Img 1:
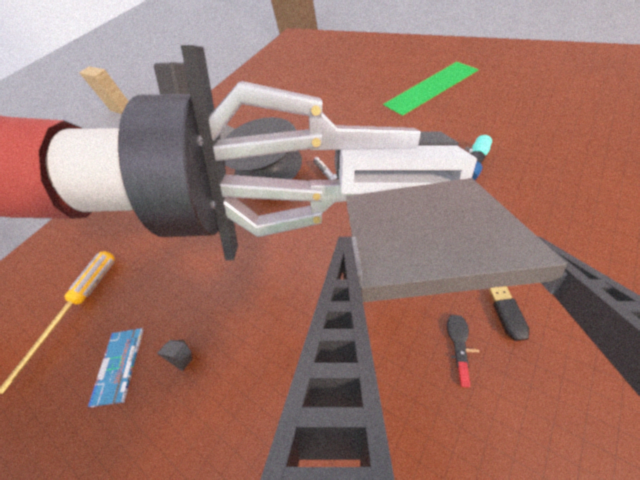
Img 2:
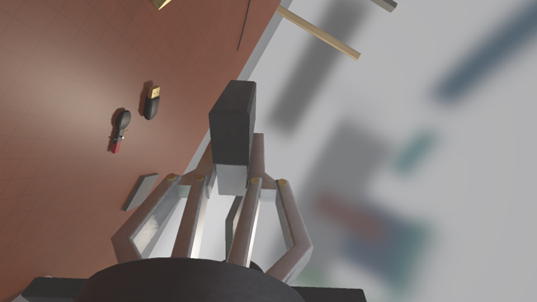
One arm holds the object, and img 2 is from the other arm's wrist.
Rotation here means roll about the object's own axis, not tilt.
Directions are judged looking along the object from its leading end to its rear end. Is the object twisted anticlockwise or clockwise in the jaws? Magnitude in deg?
Clockwise, 9°
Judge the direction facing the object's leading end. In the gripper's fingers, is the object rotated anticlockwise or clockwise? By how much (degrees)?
Clockwise, 9°
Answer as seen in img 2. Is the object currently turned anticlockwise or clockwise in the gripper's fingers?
Clockwise
